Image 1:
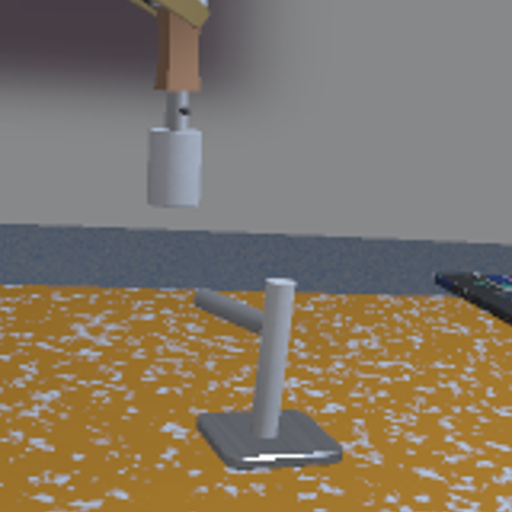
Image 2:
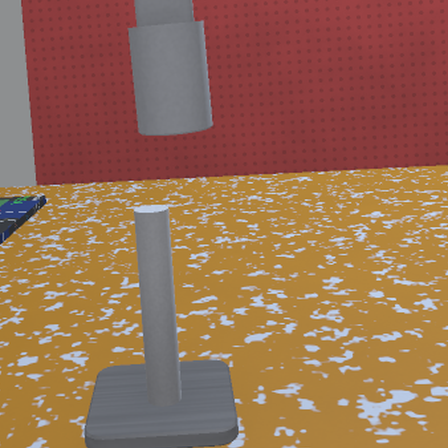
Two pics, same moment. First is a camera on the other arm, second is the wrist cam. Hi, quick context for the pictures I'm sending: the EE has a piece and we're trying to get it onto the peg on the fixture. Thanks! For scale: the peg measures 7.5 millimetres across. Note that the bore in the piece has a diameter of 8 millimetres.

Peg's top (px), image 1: (281, 281)
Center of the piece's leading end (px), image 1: (172, 204)
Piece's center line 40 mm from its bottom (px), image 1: (178, 34)
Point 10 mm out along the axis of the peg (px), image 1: (285, 243)
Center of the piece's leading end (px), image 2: (175, 129)
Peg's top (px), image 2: (151, 208)
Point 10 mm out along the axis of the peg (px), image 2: (147, 162)
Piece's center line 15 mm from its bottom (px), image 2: (167, 40)
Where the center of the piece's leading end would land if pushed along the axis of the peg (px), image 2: (183, 248)
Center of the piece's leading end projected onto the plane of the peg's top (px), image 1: (166, 287)
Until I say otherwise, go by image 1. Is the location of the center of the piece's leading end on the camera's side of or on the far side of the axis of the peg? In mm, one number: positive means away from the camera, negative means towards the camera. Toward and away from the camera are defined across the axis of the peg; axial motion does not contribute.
-18.0
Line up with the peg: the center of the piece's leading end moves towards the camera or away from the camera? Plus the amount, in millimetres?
Away, 18.0 mm
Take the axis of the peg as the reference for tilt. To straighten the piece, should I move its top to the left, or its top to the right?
Top to the right
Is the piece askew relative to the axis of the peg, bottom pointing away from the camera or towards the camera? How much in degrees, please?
Towards, 1.1°
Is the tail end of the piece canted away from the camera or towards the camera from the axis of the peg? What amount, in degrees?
Away, 1.1°
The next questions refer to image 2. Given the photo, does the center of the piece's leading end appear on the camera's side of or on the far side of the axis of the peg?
Camera's side
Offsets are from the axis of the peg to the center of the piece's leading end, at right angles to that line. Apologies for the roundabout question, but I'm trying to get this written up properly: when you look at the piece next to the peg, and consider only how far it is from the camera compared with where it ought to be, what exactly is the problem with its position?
It's too close to the camera
